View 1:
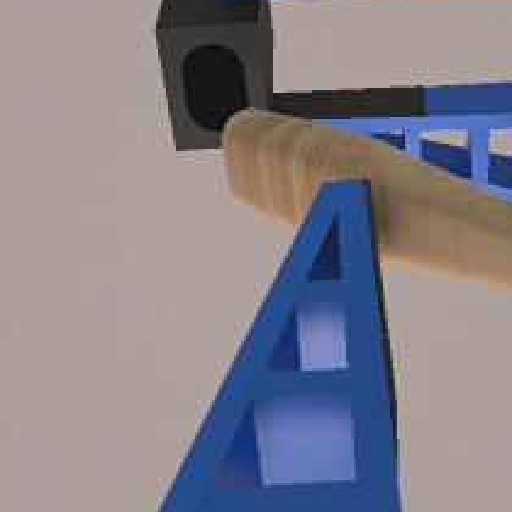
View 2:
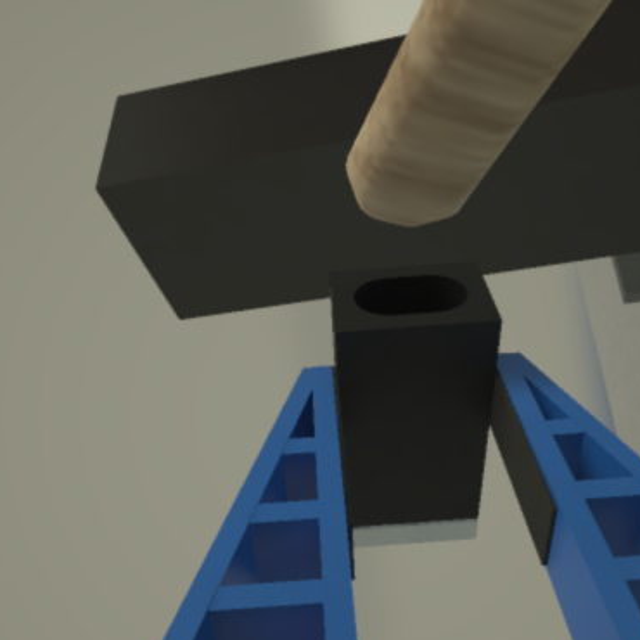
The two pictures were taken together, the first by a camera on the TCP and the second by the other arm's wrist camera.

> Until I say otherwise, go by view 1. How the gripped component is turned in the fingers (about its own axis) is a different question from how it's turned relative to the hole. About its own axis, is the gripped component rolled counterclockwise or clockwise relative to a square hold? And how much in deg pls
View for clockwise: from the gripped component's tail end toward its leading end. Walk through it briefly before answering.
Across its leading end, its midline runs from (239, 126) to (248, 182)
Square in the fingers, that would run from (241, 126) to (246, 183)
So it's rolled about 5° counterclockwise
Answer: counterclockwise, 5°

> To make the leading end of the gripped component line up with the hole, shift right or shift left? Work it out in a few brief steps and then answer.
Leading end at (244, 154), hole at (215, 89)
Gap along the axis ≈ 14.3 mm
Pushed straight in, it lands at (247, 105)
Its miss has a component of 33.1 px right
Scale that way ≈ 6.65 px/mm
Offset = 33.1 / 6.65 = 5.0 mm
Answer: left

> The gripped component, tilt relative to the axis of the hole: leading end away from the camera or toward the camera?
away

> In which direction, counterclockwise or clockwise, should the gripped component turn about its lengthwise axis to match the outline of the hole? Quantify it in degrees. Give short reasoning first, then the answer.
Across its leading end, its midline runs from (239, 126) to (248, 182)
Matched to the hole, that would run from (239, 126) to (248, 182)
So it's rolled about 0°
Answer: 0°

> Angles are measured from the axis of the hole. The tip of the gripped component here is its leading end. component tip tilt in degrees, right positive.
-19

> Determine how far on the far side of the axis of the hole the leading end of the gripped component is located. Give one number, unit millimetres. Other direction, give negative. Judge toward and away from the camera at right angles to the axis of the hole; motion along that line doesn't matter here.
2.2

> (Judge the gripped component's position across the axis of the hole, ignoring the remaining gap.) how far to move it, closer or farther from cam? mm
closer, 2.2 mm

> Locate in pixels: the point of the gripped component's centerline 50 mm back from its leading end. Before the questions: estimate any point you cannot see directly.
(420, 216)

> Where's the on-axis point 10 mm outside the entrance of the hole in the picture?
(211, 122)

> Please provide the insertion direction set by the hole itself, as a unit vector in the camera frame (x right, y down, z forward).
[-0.01, -0.59, 0.81]

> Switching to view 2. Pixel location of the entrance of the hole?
(410, 294)

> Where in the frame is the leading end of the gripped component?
(391, 205)

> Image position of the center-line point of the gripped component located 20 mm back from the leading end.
(480, 57)

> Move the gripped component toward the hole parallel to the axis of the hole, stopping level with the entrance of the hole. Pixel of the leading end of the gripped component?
(390, 314)

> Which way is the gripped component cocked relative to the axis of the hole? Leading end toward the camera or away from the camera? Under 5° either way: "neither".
away
